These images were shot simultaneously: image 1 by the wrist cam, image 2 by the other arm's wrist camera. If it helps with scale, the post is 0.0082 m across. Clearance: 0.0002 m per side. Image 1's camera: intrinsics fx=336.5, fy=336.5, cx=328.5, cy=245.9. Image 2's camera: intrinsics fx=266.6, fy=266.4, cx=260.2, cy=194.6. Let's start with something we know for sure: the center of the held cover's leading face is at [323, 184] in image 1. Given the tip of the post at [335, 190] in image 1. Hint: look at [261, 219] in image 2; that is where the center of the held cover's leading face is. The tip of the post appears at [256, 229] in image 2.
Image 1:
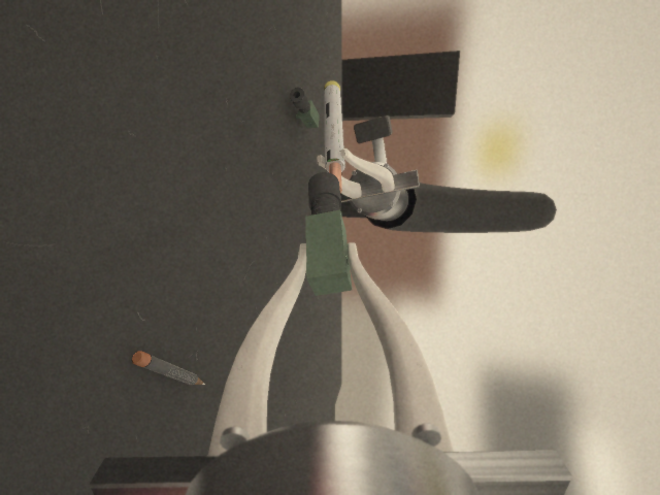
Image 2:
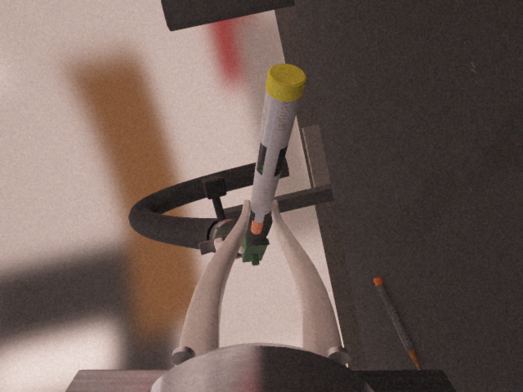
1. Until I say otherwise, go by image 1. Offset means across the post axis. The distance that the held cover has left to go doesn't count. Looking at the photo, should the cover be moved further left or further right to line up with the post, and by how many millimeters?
Further right, 7 mm
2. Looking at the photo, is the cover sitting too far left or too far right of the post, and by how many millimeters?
Too far left, 7 mm
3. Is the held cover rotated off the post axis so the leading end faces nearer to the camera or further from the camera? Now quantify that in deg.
Further, 0.5 deg
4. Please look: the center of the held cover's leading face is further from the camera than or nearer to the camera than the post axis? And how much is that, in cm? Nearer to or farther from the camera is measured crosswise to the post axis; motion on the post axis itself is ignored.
Nearer, 0.9 cm
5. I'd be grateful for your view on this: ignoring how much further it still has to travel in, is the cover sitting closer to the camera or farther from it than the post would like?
closer
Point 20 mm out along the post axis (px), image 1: [336, 213]
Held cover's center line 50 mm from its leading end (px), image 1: [327, 249]
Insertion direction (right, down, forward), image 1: [-0.01, -0.80, 0.60]
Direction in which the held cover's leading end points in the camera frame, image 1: [-0.05, -0.79, 0.61]
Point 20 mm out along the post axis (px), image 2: [254, 240]
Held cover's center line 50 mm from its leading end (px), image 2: [253, 244]
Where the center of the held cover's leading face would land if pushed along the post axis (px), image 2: [261, 217]
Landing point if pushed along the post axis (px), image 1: [323, 180]
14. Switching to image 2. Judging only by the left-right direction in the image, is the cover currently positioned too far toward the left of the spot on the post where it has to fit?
No
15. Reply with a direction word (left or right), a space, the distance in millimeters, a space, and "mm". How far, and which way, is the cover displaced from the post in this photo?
right 2 mm
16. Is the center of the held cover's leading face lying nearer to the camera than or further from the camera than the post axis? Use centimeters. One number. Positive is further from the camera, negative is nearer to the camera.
1.1
